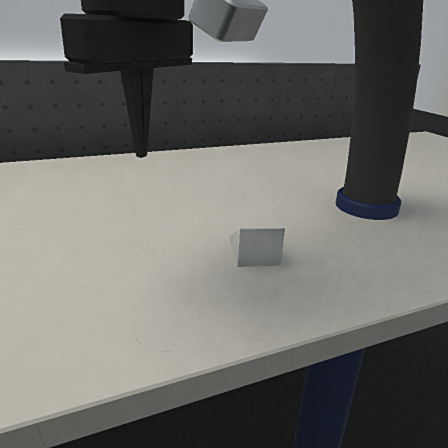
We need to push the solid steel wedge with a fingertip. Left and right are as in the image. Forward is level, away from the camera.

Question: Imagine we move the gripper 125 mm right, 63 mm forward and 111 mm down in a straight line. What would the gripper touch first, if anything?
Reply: The solid steel wedge
